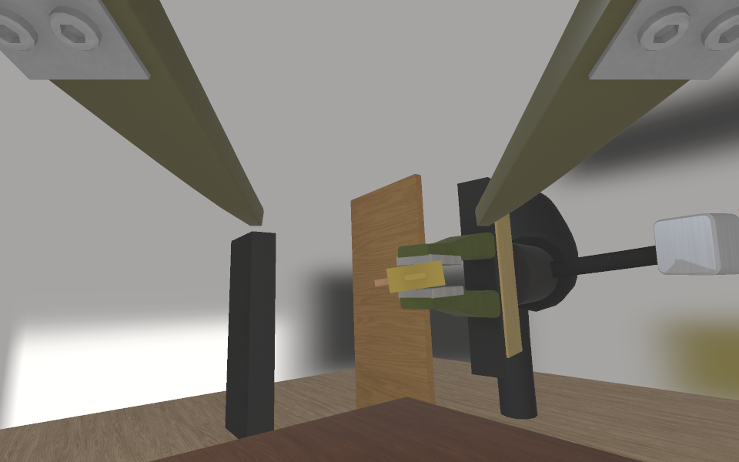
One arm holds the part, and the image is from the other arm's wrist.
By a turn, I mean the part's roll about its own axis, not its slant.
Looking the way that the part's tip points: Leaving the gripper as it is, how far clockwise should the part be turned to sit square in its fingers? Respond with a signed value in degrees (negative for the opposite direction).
-6.1

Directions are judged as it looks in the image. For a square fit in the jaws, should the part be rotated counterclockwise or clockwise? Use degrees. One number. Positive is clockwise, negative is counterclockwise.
6.1
